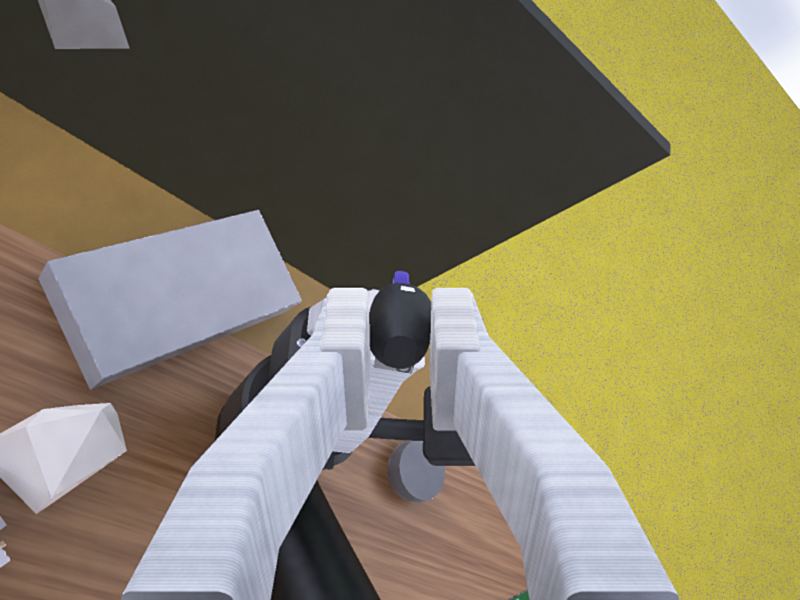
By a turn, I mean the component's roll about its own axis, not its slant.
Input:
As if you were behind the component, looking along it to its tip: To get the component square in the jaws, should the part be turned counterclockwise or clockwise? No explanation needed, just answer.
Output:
Counterclockwise
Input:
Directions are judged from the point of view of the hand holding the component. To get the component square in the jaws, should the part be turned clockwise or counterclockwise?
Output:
Counterclockwise
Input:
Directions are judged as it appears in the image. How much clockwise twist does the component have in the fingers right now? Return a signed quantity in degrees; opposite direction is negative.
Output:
11
